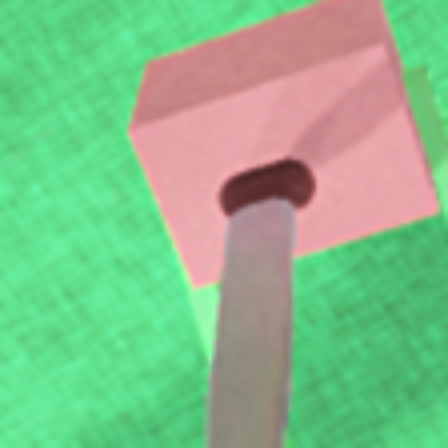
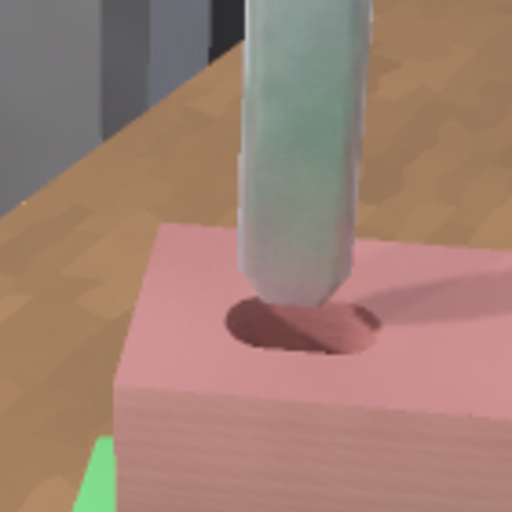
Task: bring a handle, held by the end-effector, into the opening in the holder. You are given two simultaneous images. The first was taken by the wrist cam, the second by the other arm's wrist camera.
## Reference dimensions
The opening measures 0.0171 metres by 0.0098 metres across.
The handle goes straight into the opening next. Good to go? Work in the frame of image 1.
Yes. It's lined up and straight, so push it straight in.
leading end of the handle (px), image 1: (261, 210)
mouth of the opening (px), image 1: (267, 192)
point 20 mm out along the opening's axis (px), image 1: (264, 241)
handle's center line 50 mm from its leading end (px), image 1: (251, 351)
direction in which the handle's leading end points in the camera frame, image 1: [0.06, -0.48, 0.88]
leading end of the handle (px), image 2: (292, 298)
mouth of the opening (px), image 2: (303, 324)
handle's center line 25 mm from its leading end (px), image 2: (304, 86)
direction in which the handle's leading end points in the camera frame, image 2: [-0.05, 0.85, 0.53]
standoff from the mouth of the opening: 4.1 mm
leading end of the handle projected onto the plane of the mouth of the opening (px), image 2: (290, 329)
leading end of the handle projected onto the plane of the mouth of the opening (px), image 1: (261, 200)
